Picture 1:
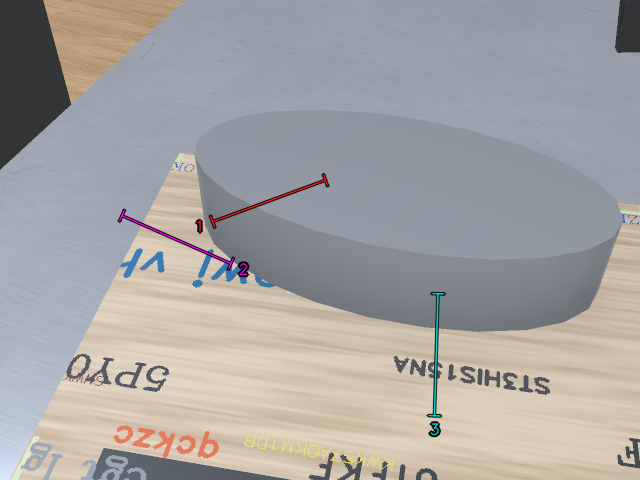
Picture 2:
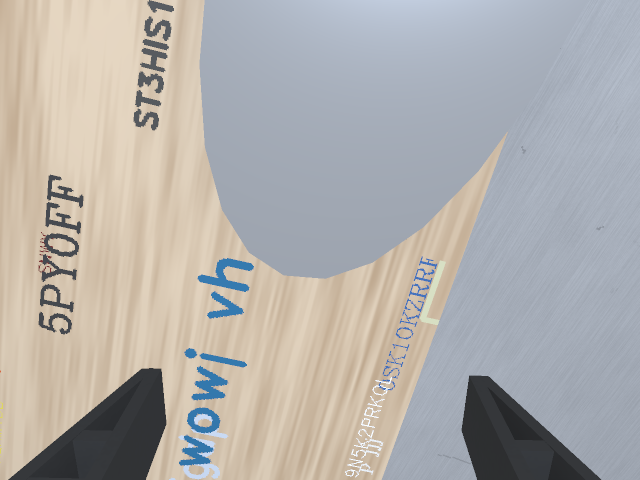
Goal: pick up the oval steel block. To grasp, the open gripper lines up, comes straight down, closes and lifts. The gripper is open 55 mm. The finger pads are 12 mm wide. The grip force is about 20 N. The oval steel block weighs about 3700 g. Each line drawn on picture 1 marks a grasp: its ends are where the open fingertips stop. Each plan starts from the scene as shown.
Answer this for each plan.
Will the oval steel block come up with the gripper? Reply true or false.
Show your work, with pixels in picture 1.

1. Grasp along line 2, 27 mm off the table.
Open fingertips: [121, 215] and [230, 263]
Way in: clear.
Between the pads: nothing. They close 14 mm to the side of it.
Answer: false

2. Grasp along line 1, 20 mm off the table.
Open fingertips: [212, 221] and [325, 180]
Way in: a finger hits the oval steel block at [318, 136].
Answer: false
